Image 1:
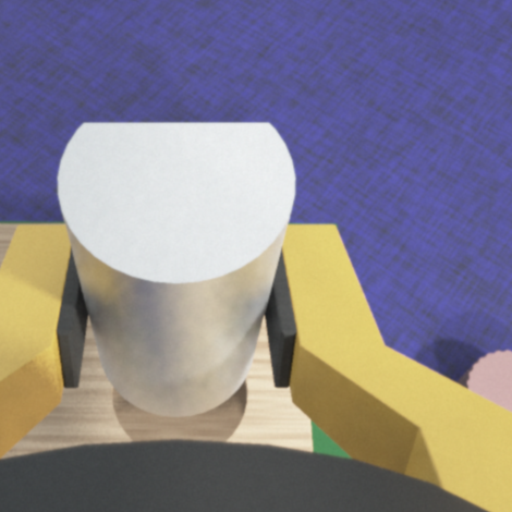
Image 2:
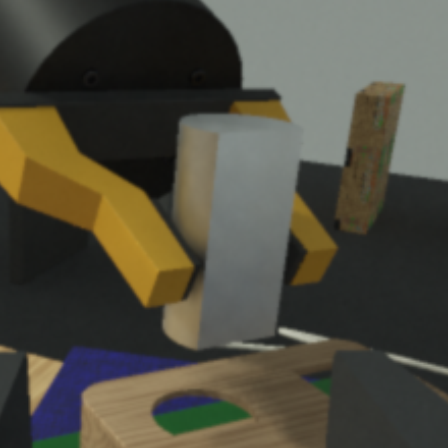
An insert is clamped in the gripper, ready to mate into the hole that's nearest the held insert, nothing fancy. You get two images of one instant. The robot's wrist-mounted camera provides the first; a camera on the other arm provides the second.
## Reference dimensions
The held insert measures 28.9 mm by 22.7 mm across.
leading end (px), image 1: x=176, y=340
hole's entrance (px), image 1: x=179, y=390
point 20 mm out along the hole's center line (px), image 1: x=180, y=356
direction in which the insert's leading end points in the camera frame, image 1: [0.00, 0.48, 0.88]
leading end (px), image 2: x=218, y=329
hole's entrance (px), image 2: x=204, y=414
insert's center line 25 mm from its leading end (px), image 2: x=228, y=237
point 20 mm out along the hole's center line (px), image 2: x=211, y=348
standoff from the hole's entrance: 25.8 mm
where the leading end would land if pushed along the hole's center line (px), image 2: x=208, y=416
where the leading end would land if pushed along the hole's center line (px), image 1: x=176, y=385
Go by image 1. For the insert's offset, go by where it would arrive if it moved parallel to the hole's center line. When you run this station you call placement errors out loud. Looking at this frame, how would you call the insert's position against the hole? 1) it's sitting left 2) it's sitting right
1
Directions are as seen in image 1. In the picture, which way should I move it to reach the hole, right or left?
right
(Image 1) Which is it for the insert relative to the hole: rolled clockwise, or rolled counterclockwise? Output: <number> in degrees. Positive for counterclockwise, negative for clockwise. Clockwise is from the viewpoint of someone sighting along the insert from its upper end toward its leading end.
+1
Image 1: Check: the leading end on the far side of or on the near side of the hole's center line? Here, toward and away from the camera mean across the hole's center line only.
far side
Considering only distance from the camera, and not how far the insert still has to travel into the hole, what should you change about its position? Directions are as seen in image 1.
Move it closer to the camera
